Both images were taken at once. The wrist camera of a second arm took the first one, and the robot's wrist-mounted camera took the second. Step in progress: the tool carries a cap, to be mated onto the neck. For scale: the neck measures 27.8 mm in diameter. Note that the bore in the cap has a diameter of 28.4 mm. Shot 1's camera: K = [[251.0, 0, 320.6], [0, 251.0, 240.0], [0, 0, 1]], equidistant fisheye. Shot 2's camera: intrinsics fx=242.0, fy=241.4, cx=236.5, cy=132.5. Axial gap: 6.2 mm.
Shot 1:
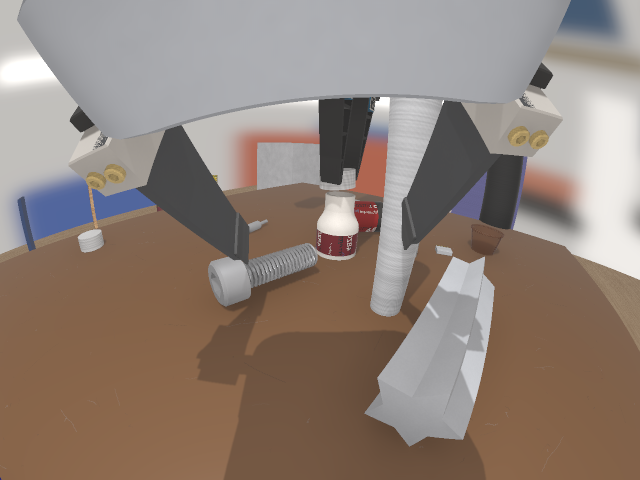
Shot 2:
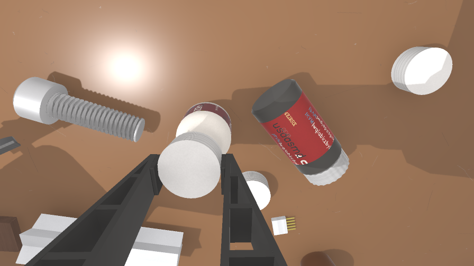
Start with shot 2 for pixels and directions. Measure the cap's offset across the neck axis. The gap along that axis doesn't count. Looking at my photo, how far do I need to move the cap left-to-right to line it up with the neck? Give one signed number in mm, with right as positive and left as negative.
+1.7 mm

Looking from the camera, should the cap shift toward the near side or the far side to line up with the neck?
Far side

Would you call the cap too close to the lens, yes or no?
Yes

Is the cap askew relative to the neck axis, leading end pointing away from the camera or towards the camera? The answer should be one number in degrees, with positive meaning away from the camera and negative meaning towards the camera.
+5

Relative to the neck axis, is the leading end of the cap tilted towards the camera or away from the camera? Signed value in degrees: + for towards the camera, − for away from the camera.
-5

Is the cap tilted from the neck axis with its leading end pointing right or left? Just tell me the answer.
right

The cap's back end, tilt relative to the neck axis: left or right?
left
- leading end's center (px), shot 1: (337, 187)
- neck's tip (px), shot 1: (340, 194)
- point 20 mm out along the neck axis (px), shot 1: (342, 172)
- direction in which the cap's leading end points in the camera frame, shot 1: [0.05, 0.93, 0.37]
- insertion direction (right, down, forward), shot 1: [-0.06, 0.93, 0.37]
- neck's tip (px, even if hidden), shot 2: (198, 158)
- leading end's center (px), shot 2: (195, 158)
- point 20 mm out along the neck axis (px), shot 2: (193, 175)
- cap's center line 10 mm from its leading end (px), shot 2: (191, 165)
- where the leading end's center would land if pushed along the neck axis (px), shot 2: (196, 153)
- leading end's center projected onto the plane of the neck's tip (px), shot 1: (337, 193)
